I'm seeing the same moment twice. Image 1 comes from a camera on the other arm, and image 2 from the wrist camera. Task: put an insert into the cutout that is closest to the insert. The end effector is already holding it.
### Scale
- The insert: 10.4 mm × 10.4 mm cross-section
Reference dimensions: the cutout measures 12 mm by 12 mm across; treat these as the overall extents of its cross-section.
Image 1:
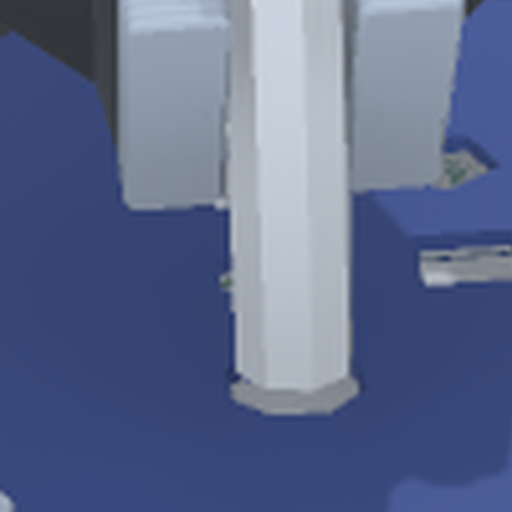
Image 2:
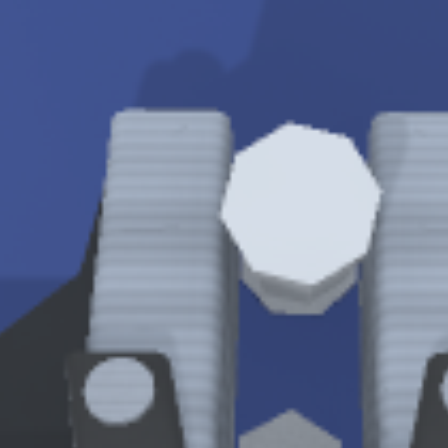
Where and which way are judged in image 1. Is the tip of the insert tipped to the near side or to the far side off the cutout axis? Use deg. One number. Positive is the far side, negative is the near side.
0
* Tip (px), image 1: (295, 361)
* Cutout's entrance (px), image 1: (295, 379)
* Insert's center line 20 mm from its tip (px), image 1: (288, 167)
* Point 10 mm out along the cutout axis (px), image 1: (292, 284)
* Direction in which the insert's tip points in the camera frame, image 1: [0.02, 0.83, 0.55]
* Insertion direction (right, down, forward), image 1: [0.01, 0.83, 0.55]
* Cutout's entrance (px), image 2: (299, 254)
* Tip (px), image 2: (299, 248)
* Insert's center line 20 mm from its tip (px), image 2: (299, 233)
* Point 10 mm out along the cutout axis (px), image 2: (299, 248)
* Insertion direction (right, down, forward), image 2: [-0.04, 0.17, 0.99]
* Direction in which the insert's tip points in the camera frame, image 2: [-0.04, 0.16, 0.99]
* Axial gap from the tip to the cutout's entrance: 2.2 mm
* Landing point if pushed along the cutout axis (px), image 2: (299, 249)
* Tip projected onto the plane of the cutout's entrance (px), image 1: (295, 381)
